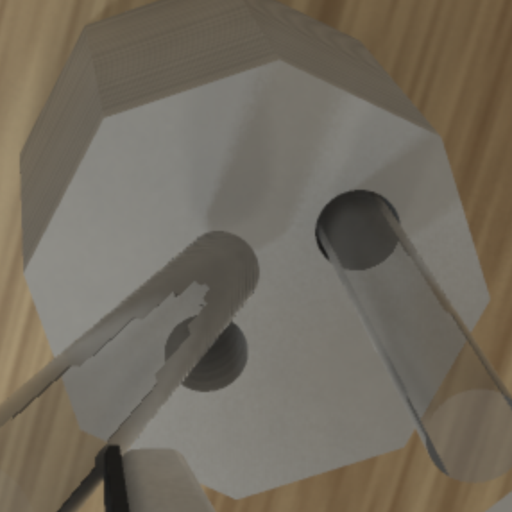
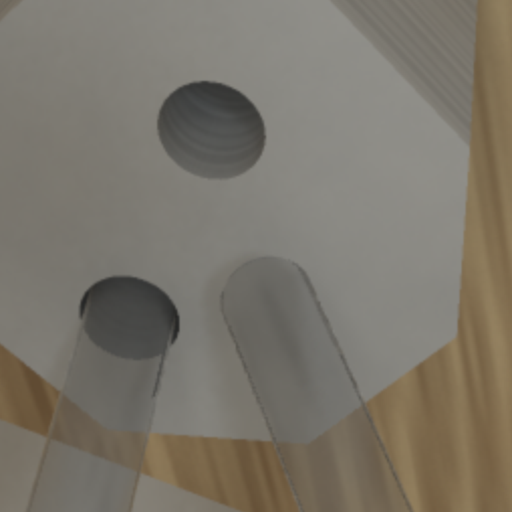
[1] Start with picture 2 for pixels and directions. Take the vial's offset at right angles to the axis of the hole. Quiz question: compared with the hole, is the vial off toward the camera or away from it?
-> Away from it

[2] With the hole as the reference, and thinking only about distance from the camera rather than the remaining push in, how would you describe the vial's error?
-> Further from the camera than the target

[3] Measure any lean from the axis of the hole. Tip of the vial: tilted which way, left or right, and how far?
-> 20° to the left

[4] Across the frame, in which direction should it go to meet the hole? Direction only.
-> left

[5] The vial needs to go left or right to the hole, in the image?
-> Left
